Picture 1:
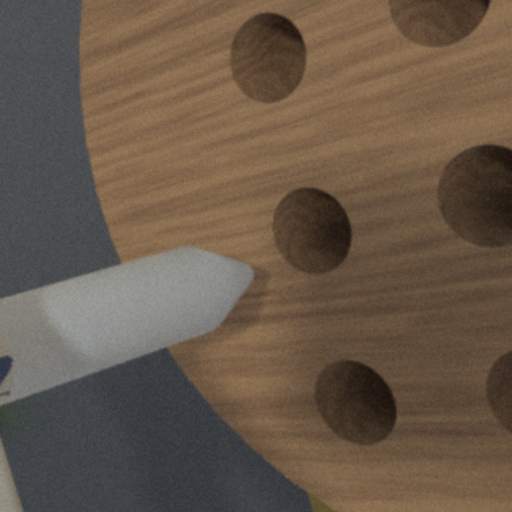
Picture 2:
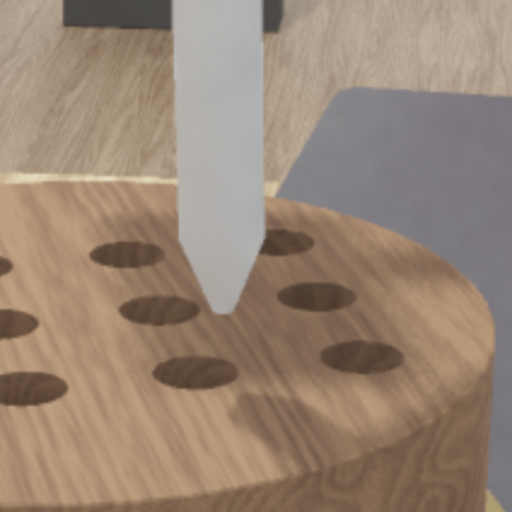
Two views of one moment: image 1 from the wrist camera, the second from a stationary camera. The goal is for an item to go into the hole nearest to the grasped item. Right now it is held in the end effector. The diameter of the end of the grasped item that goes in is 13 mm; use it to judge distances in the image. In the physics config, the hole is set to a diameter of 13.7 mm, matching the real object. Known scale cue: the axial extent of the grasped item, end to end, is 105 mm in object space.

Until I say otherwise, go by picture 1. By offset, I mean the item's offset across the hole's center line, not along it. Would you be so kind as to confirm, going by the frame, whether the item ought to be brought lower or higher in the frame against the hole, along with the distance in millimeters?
Higher, 3.0 mm
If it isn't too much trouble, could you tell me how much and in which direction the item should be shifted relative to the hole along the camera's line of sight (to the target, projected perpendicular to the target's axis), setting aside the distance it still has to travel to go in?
4.4 mm toward the camera
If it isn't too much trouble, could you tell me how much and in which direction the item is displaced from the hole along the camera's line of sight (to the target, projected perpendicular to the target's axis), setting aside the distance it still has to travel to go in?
4.4 mm away from the camera
